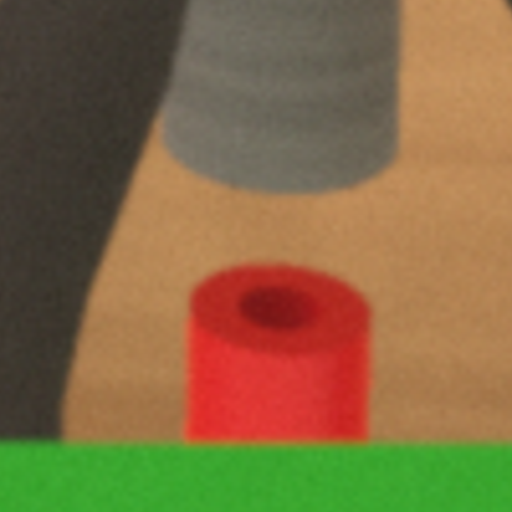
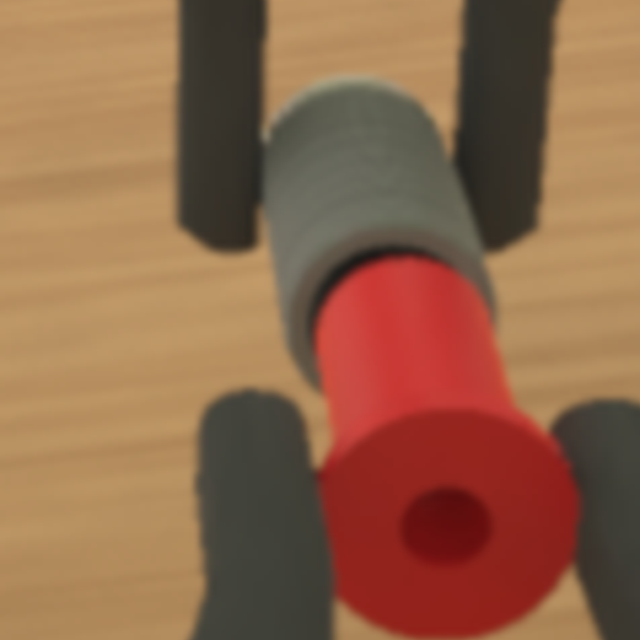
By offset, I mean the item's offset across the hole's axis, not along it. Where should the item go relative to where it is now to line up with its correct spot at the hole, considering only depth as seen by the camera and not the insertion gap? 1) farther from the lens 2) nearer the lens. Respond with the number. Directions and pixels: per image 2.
1
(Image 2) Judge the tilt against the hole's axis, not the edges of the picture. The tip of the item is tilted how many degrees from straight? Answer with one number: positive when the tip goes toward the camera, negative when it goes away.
+1.5°
